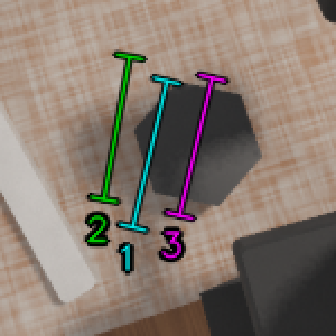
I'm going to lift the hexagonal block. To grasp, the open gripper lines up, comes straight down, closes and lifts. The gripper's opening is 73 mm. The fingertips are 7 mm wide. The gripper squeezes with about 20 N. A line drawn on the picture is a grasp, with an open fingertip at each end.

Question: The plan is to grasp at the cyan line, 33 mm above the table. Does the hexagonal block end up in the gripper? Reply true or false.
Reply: false
